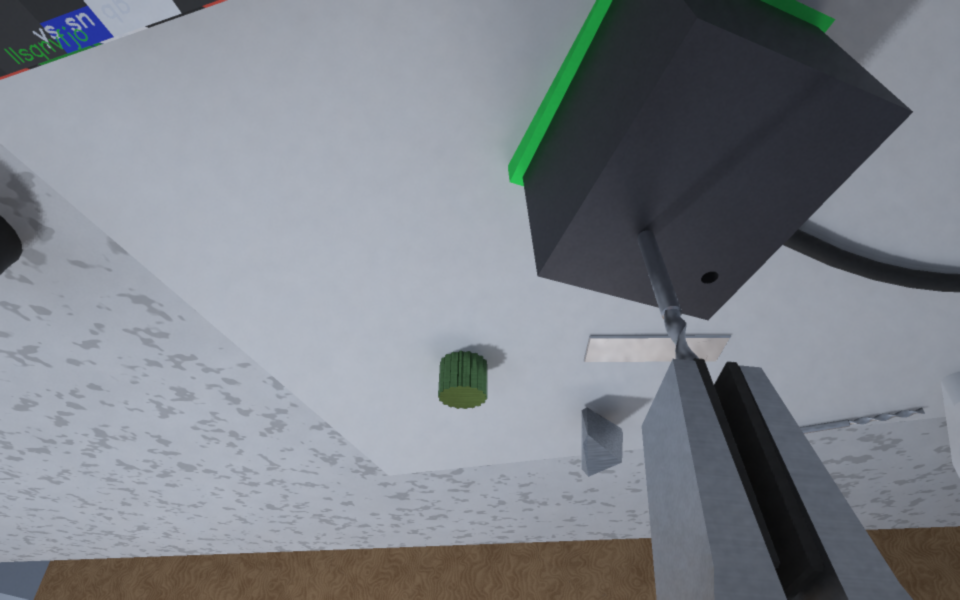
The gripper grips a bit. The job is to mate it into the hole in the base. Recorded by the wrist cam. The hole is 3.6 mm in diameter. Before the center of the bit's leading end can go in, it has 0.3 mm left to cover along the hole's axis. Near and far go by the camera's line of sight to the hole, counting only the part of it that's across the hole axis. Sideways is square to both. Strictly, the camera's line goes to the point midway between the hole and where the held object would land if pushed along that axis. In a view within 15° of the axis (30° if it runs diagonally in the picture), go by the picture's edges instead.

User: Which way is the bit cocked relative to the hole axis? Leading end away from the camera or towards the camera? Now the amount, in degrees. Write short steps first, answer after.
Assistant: Leading end at (645, 236)
30 mm back along its center line: (680, 339)
If it were straight, that would be at (689, 358)
The difference has a component of 18.7 px towards the camera
At about 3.8 px/mm, that's 18.7 / 3.8 = 4.9 mm
Its back end leans asin(4.9 / 30) = 9° that way, so its leading end points away from the camera
So: Away, 9°

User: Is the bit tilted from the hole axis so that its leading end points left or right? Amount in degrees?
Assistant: 0°

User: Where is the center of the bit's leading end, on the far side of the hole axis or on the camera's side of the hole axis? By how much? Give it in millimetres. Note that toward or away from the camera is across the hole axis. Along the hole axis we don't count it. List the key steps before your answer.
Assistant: Leading end at (645, 236), hole at (709, 277)
Gap along the axis ≈ 0.3 mm
Pushed straight in, it lands at (645, 235)
Its miss has a component of 62.2 px towards the camera
Scale that way ≈ 3.4 px/mm
Offset = 62.2 / 3.4 = 18.3 mm
So: Camera's side, 18.3 mm

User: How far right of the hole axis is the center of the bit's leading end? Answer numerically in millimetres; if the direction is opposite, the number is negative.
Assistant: -8.4

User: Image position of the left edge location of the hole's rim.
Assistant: (701, 280)

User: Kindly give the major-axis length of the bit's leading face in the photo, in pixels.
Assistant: 18 px

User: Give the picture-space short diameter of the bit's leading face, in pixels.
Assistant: 14 px

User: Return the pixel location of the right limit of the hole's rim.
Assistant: (718, 274)

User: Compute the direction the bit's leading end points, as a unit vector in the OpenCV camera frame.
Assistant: [0.05, -0.62, 0.79]

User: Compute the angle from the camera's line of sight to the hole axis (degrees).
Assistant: 49°
